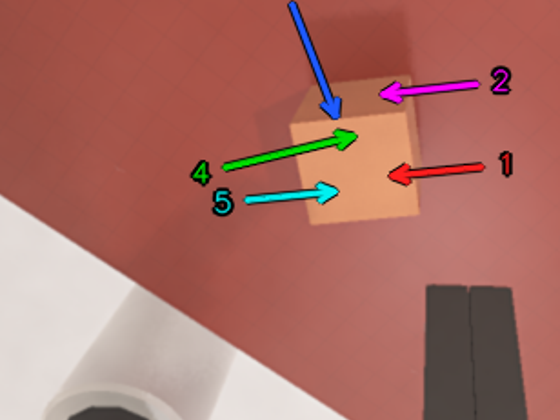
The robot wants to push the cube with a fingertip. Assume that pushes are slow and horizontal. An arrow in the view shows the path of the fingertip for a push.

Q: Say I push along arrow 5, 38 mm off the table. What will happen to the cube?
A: It slides, and turns counterclockwise by about 20° (seen from above).

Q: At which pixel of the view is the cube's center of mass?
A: [362, 146]
